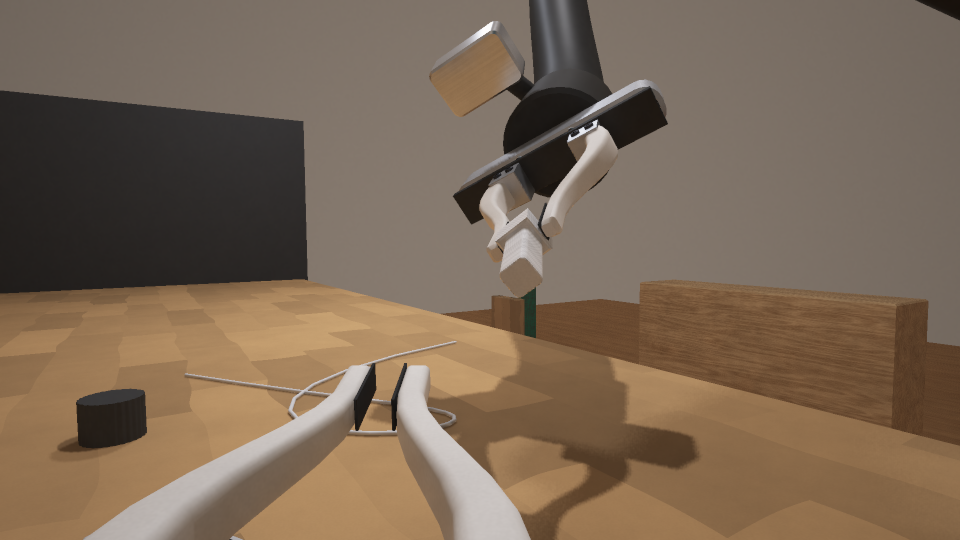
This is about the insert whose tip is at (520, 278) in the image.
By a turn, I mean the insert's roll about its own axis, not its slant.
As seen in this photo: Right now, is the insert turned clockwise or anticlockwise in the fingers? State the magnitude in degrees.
Anticlockwise, 9 deg

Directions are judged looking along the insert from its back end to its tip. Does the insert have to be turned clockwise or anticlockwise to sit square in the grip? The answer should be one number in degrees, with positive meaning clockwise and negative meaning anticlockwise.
-9

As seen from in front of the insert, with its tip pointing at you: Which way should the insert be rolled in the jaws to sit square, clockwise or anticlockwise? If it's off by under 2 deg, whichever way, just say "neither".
Clockwise
